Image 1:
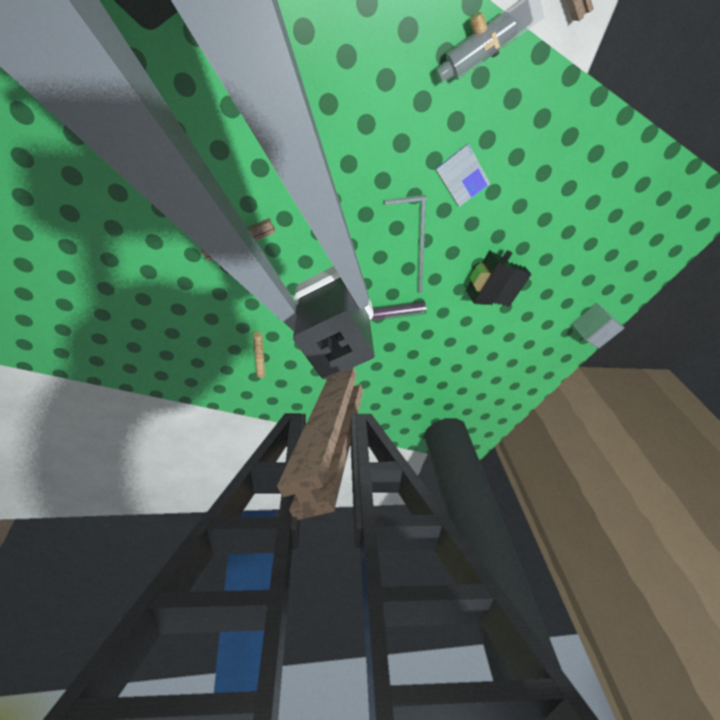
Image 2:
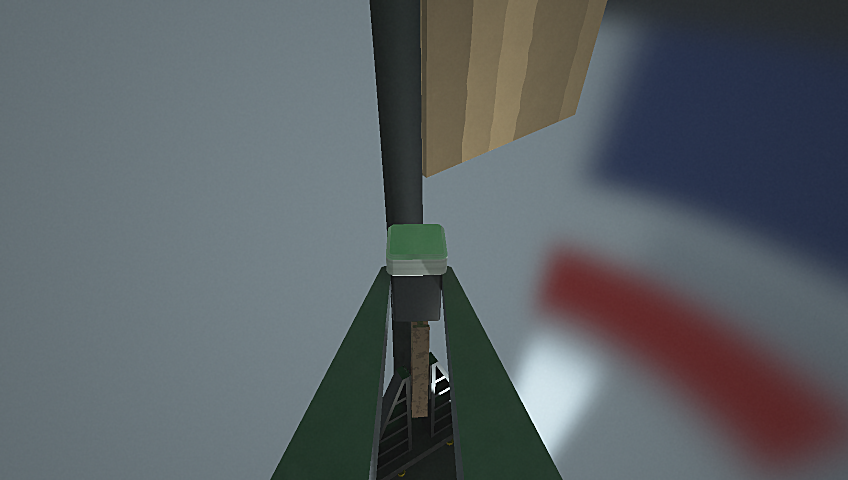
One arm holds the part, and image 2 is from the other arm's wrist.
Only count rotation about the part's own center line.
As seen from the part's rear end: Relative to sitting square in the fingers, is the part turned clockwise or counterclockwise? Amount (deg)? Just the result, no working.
22.9° counterclockwise
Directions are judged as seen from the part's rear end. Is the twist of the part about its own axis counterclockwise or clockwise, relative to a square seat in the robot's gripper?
counterclockwise
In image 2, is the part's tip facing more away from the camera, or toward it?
toward
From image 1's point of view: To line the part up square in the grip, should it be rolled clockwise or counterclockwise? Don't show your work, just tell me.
clockwise
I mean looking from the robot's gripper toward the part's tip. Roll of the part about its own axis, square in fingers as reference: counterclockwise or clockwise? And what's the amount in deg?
22.9° counterclockwise
